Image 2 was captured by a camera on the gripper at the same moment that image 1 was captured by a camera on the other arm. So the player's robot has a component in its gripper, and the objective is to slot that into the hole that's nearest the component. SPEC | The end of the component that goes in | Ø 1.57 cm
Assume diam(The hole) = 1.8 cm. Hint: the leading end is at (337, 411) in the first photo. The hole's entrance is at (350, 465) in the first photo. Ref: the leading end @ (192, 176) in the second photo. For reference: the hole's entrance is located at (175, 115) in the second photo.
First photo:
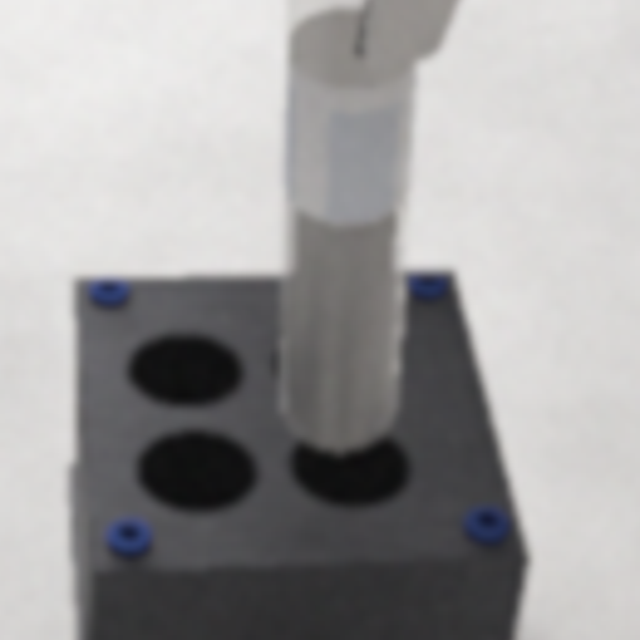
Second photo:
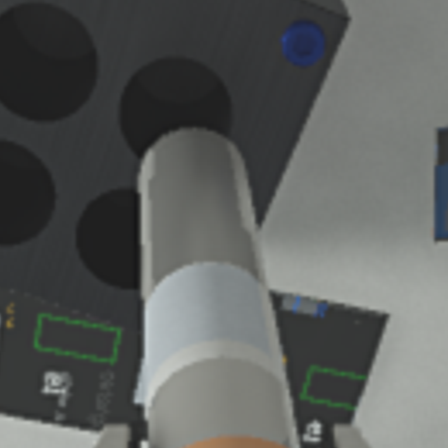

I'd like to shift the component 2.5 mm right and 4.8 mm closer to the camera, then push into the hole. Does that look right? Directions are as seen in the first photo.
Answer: No. That move goes the wrong way. Swing the component's tail end 2° right and 5° farther from the camera, pivoting on its leading end. Move the component 2.5 mm right and 4.8 mm farther from the camera. Then guide it straight in.
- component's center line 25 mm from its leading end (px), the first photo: (343, 278)
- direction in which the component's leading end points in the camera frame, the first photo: [0.00, 0.67, 0.75]
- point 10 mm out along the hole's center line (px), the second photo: (174, 136)
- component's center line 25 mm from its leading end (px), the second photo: (201, 256)
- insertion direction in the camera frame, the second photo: [0.00, -0.56, 0.83]
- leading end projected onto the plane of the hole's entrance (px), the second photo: (193, 145)
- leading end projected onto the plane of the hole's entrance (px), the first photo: (330, 486)
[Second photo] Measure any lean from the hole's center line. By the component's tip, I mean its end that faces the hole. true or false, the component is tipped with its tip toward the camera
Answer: true
